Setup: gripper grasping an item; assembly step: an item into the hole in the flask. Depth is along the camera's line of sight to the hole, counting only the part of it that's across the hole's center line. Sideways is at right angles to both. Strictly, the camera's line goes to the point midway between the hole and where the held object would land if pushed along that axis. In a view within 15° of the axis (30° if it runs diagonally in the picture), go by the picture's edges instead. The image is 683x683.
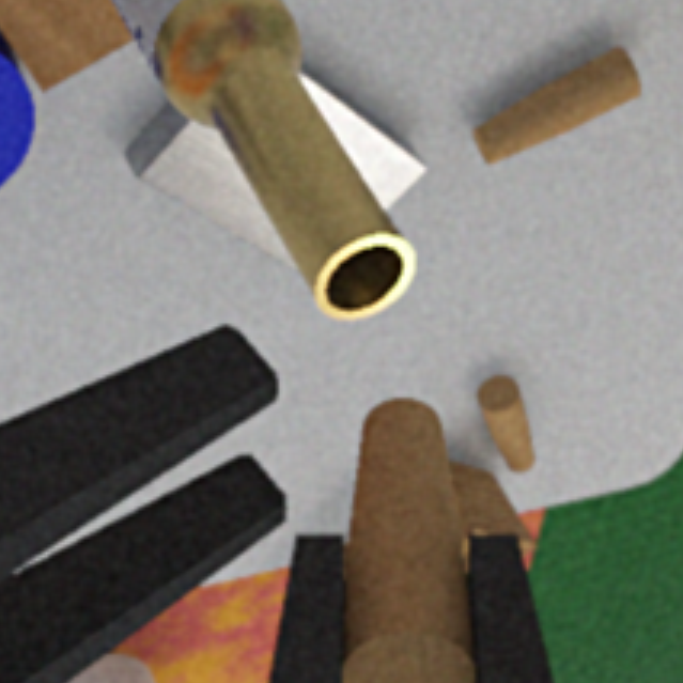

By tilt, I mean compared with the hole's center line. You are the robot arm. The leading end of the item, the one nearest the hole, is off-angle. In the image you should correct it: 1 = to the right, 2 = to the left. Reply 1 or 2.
2
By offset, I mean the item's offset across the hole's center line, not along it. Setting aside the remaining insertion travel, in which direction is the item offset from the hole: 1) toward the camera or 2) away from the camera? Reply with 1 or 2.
1
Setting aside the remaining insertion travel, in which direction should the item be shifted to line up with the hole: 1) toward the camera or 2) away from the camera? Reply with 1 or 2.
2
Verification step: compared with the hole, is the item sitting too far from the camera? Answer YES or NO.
NO
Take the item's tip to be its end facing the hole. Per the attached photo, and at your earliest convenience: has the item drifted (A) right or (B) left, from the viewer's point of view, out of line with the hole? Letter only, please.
B
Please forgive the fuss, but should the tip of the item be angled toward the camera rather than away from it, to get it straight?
Yes
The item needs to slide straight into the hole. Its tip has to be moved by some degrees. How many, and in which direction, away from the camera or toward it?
23 degrees, toward the camera.
